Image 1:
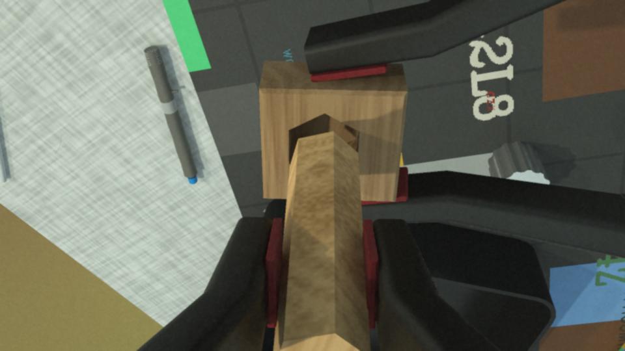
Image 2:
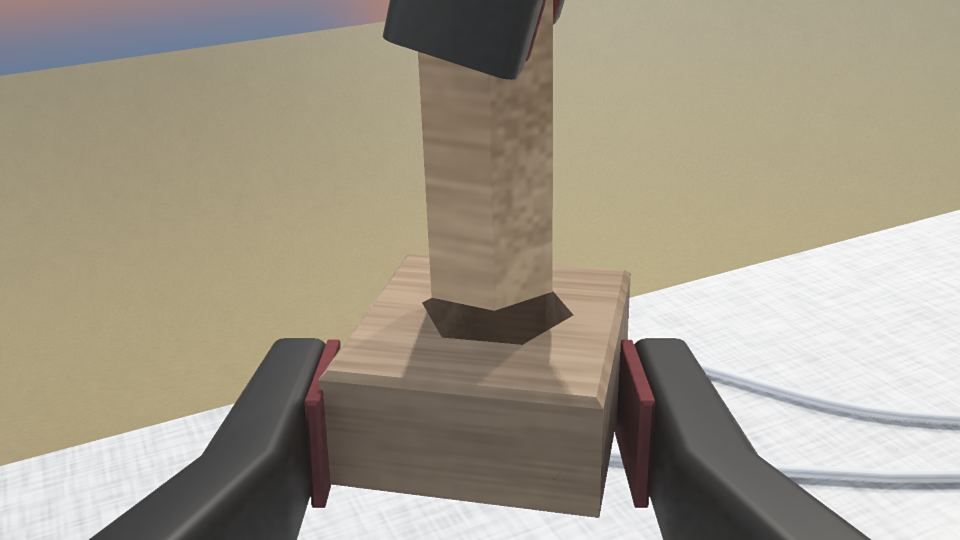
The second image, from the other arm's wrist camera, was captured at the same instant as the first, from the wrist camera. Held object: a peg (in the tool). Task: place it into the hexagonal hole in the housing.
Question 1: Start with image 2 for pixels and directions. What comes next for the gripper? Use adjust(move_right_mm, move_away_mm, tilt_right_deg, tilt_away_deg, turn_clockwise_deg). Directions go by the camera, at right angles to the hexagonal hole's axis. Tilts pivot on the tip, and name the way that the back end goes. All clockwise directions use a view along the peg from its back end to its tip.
adjust(0.8, -0.1, 0, 0, -14)
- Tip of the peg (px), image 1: (323, 160)
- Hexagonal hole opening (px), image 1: (323, 148)
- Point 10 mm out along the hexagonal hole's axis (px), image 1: (323, 170)
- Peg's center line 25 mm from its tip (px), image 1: (322, 225)
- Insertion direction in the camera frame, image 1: [0.02, -0.58, 0.81]
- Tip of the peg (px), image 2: (490, 279)
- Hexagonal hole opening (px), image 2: (496, 308)
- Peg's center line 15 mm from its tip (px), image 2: (487, 169)
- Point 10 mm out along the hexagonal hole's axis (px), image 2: (495, 238)
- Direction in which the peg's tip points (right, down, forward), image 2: [0.03, 0.91, 0.42]
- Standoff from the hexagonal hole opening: 4.2 mm
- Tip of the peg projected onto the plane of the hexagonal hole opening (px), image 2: (490, 308)
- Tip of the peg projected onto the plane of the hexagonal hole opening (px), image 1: (323, 150)
